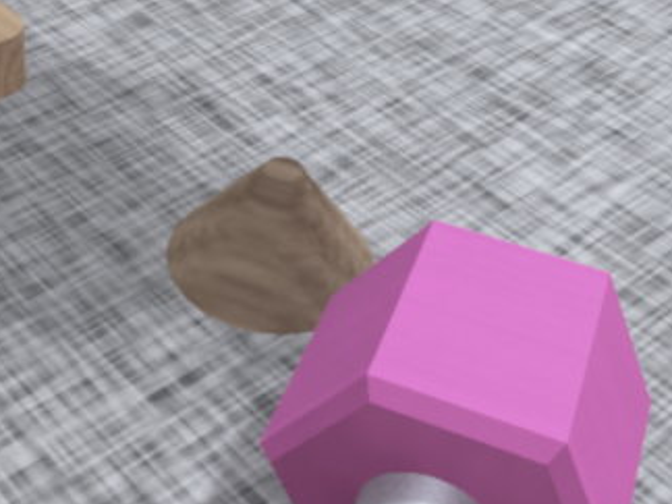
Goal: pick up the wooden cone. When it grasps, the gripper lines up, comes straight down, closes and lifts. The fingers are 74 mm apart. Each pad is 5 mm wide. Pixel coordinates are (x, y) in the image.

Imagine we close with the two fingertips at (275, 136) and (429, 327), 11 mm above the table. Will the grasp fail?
Yes
